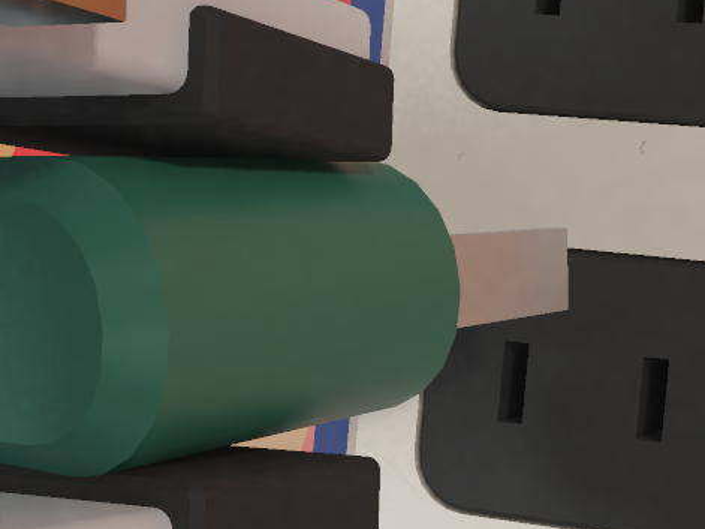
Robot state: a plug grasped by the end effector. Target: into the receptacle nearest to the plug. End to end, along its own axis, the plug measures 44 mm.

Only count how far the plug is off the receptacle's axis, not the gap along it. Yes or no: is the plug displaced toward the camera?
No
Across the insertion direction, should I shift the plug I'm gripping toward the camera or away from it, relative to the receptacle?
I should shift it toward the camera.
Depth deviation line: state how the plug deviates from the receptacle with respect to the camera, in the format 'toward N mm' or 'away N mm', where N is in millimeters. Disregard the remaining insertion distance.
away 3.3 mm
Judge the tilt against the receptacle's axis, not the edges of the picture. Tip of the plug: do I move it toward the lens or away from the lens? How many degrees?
Away from the lens, 14°
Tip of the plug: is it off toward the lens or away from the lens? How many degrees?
Toward the lens, 14°
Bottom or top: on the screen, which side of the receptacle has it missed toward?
top
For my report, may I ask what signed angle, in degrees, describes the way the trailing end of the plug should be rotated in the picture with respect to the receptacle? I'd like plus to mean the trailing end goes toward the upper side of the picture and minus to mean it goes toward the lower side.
+4°
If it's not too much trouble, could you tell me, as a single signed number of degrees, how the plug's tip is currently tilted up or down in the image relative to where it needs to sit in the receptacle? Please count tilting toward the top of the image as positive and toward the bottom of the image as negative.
+4°
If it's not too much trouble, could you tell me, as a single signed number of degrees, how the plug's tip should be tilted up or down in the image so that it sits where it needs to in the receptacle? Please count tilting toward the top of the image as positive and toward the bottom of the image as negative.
-4°
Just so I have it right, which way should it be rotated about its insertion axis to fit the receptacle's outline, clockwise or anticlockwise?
Clockwise
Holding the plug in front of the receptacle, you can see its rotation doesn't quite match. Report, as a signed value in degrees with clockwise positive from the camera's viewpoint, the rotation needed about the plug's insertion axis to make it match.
+4 degrees
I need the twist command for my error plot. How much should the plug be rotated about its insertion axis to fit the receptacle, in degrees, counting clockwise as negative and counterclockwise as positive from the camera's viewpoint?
-4°
